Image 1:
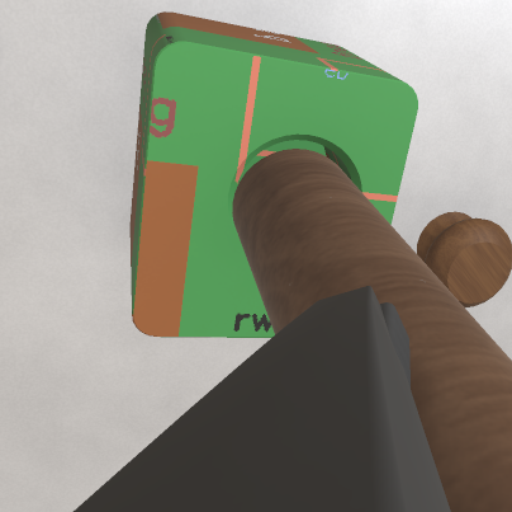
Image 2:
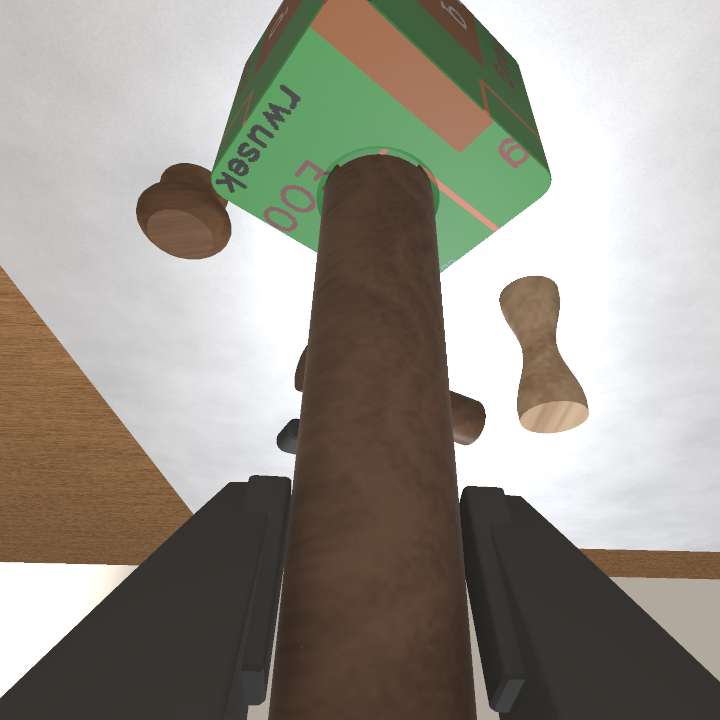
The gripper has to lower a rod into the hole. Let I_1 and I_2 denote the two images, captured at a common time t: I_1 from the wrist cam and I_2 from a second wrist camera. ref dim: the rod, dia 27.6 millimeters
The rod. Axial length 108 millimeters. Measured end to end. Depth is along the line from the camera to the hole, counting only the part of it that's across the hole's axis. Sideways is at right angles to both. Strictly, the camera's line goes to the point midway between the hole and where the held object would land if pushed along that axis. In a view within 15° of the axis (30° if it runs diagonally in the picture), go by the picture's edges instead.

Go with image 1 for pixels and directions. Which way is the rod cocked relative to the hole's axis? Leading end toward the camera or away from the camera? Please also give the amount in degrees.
0.0°
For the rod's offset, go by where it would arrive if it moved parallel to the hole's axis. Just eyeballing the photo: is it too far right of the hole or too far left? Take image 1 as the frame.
It's too far left.
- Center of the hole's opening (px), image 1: [297, 201]
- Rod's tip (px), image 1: [294, 207]
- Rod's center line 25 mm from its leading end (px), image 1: [321, 253]
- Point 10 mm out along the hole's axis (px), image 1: [307, 217]
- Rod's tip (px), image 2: [378, 203]
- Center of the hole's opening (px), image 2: [377, 202]
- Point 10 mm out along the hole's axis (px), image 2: [377, 228]
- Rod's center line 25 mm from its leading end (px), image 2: [377, 276]
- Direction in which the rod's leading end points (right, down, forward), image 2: [0.02, -0.82, 0.57]
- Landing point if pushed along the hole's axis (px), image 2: [378, 197]
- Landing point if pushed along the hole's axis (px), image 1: [291, 204]
